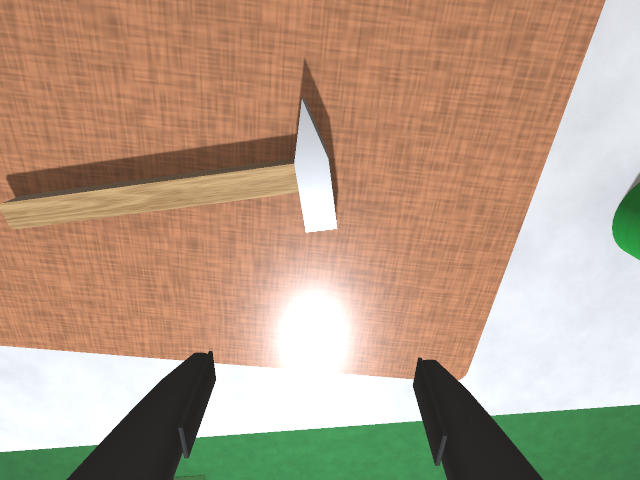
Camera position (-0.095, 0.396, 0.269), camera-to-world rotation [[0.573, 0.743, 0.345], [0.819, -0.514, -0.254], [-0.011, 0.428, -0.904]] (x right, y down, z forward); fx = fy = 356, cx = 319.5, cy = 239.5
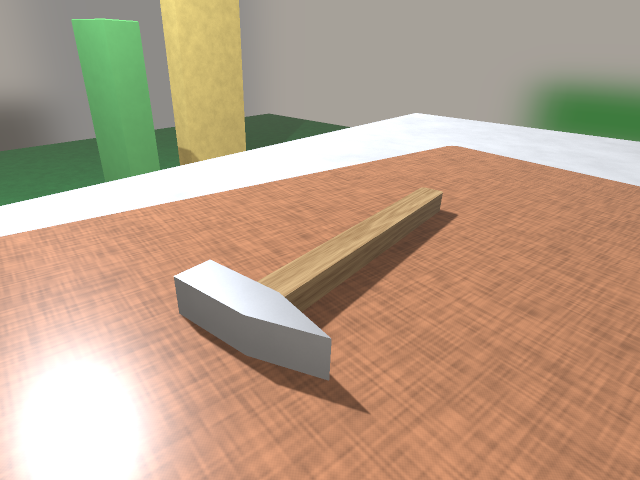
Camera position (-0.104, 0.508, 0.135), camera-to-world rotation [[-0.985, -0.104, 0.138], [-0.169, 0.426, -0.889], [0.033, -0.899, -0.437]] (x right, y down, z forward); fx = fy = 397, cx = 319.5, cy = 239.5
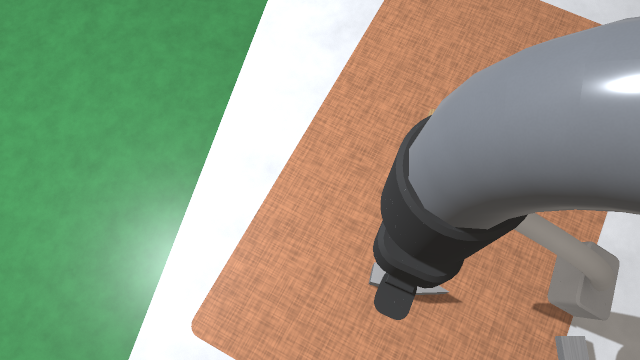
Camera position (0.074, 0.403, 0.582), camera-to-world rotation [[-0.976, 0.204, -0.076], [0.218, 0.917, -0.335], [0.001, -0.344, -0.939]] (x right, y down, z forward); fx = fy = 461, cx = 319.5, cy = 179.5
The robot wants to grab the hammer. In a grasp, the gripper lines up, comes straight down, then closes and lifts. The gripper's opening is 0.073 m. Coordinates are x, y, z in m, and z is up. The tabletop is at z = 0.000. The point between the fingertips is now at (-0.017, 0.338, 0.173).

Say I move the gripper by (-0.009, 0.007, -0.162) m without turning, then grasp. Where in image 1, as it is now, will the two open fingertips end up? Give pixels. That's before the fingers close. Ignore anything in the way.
(273, 195) and (368, 198)

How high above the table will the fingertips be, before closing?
0.010 m

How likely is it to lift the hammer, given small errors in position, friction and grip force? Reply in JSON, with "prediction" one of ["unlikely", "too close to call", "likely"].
{"prediction": "unlikely"}

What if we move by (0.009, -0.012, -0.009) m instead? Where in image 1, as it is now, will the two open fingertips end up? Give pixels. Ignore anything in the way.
(213, 375) and (393, 381)

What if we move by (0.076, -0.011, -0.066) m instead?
(314, 369) and (433, 373)

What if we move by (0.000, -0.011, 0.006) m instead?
(186, 391) and (391, 397)

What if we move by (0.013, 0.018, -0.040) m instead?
(286, 303) and (443, 308)
